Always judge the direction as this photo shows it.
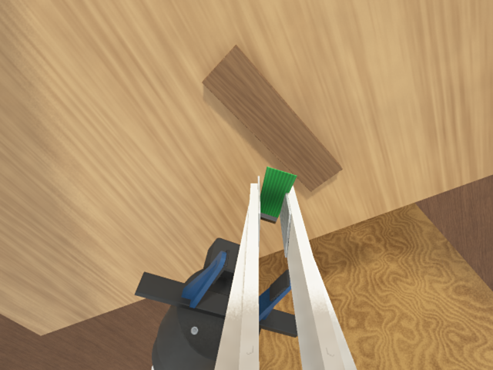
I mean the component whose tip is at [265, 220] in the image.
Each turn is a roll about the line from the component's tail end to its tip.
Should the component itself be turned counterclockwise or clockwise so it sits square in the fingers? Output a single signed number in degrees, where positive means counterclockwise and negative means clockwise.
16.3
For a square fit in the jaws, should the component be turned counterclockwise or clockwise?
counterclockwise
